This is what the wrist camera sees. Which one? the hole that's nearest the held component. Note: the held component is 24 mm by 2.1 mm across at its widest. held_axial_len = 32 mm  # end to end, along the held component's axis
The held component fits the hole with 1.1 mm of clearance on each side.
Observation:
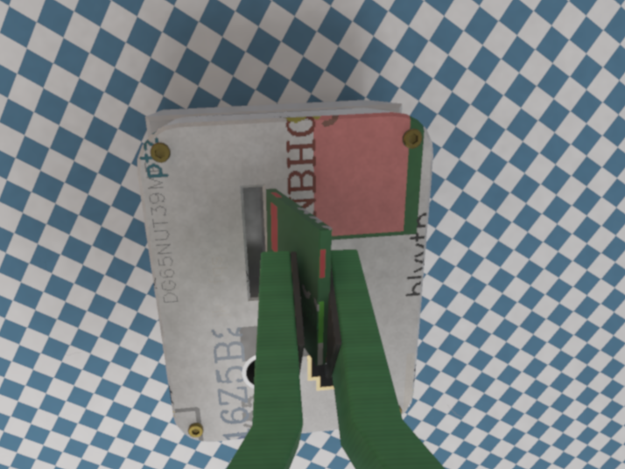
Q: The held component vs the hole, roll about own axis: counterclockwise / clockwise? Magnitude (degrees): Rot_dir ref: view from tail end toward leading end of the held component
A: 2° clockwise
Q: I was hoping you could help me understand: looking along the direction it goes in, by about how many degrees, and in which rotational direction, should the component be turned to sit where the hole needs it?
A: 2° counterclockwise
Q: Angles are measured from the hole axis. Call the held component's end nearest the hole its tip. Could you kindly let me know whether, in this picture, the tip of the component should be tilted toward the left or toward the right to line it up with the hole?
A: The tip should be tilted toward the right.
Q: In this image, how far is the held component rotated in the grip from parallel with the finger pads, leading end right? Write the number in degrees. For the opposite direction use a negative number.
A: -13
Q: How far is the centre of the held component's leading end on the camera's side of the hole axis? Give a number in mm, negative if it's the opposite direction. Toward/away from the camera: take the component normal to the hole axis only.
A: 0.5
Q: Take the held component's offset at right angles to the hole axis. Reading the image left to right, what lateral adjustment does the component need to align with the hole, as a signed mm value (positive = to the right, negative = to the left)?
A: -3.5 mm
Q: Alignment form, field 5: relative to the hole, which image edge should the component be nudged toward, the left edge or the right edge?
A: Left edge
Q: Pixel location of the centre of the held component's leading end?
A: (271, 242)
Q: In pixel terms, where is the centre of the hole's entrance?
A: (256, 245)
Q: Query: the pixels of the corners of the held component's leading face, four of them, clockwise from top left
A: (265, 188), (275, 188), (276, 291), (267, 292)
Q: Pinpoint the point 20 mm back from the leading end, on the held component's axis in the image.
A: (300, 274)
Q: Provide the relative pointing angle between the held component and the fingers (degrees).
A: 36
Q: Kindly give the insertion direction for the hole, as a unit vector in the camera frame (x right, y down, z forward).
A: [-0.09, -0.36, 0.93]
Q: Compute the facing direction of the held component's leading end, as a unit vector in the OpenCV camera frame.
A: [-0.26, -0.35, 0.90]
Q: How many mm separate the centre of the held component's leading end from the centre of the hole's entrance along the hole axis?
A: 1.7 mm
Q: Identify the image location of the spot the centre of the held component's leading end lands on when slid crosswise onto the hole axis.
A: (256, 247)
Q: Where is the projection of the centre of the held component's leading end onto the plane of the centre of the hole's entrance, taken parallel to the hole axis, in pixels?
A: (270, 240)
